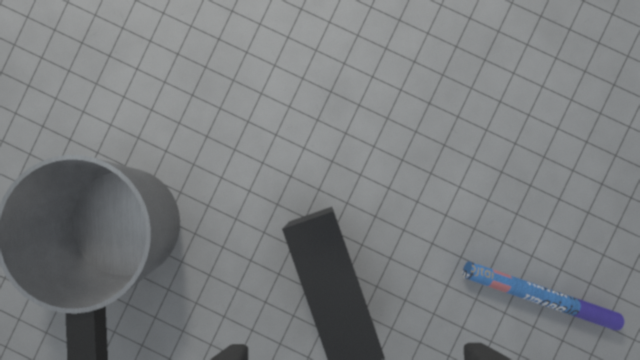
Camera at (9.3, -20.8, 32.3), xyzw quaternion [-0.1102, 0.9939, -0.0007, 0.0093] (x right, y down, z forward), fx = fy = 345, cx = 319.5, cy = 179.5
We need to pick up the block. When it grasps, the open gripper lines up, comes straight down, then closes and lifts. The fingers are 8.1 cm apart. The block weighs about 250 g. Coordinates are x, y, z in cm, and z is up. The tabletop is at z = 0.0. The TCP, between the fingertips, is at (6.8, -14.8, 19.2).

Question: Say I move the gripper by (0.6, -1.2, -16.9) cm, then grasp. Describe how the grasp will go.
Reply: It's held firmly, and lifts cleanly.

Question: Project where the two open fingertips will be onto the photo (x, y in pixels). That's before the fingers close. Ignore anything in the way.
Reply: (288, 241) and (381, 240)

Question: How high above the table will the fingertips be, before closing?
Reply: 2.3 cm
